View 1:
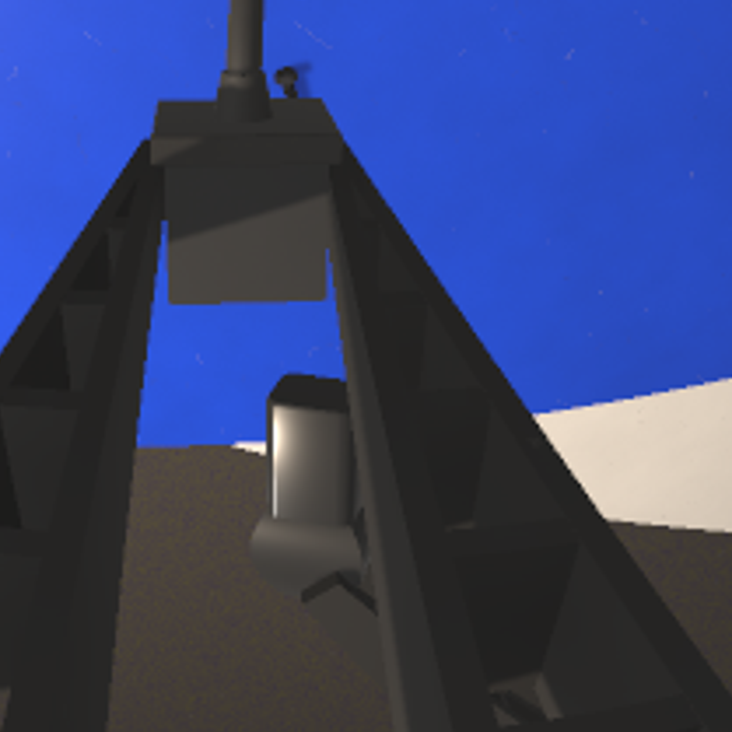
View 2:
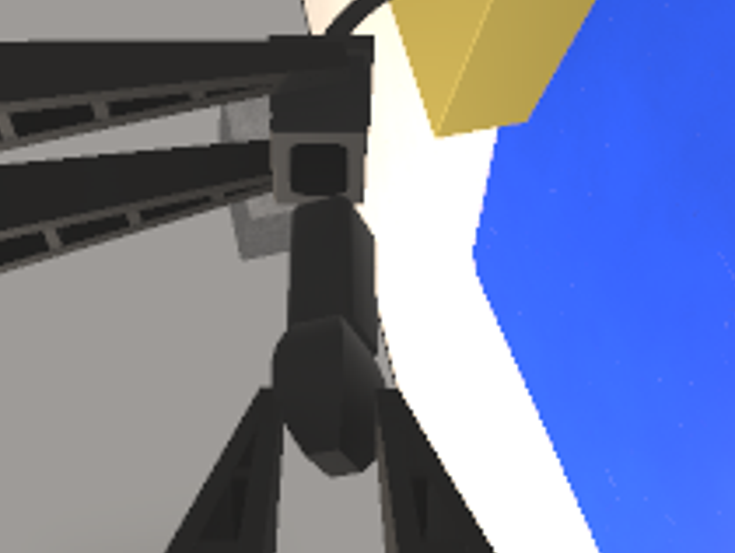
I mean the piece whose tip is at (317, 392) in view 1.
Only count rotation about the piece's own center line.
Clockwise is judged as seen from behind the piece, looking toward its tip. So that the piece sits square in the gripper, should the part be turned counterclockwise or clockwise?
Clockwise
